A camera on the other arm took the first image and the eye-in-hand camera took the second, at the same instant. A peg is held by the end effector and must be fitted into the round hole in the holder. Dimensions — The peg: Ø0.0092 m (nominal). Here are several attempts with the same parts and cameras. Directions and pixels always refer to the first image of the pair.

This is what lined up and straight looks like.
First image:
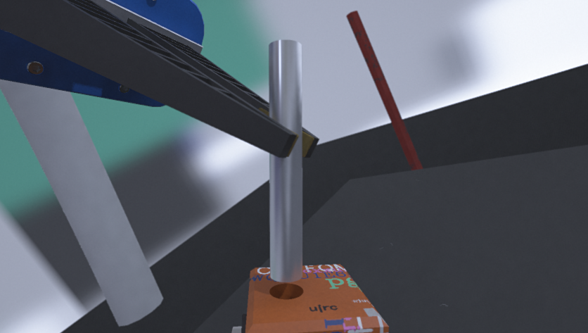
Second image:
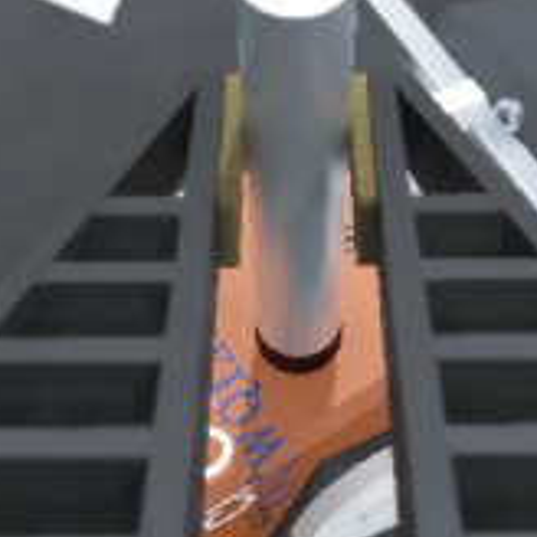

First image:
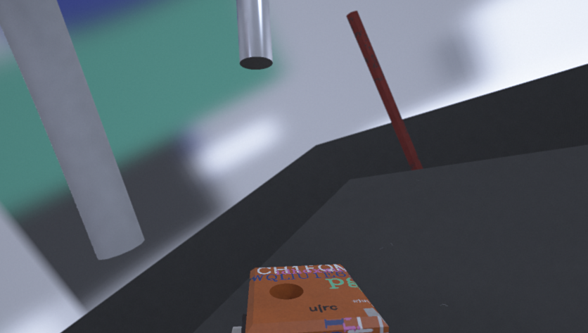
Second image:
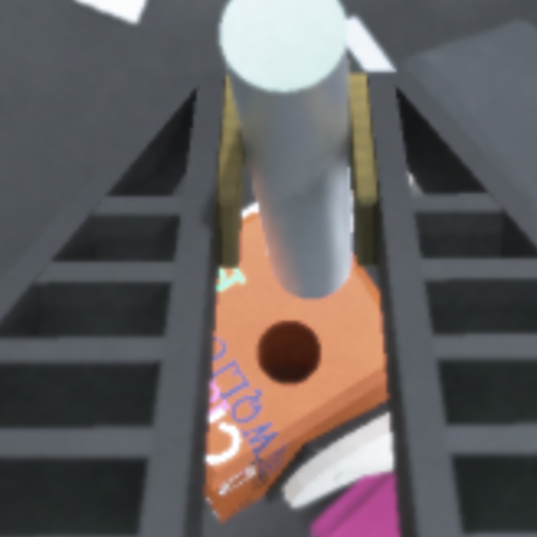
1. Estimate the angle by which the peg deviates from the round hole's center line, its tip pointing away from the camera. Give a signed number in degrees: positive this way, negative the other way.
-4
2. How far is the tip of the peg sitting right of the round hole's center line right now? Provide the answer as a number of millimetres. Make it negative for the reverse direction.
-8
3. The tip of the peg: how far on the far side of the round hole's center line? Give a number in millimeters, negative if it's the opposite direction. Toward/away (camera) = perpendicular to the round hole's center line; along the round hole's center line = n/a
1
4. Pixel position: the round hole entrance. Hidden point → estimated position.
[286, 290]
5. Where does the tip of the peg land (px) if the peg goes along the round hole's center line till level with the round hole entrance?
[258, 290]
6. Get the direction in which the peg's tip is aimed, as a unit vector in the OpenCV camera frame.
[0.06, 1.00, -0.03]

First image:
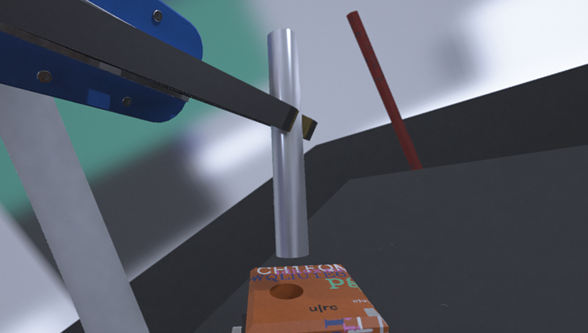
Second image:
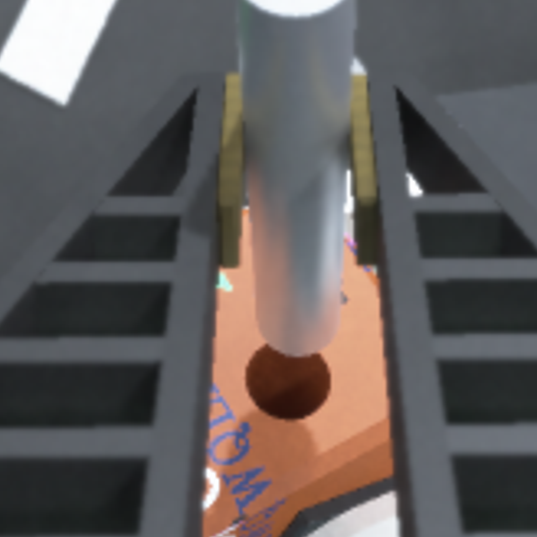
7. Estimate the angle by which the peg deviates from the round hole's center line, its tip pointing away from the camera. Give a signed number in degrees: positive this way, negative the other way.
-8
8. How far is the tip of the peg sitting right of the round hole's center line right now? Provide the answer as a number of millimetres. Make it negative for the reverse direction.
2
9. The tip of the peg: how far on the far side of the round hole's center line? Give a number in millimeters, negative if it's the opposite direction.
-1
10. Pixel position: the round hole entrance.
[286, 290]
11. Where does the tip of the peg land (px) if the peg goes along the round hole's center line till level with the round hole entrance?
[292, 292]
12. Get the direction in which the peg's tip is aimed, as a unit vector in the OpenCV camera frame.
[0.05, 0.99, -0.10]
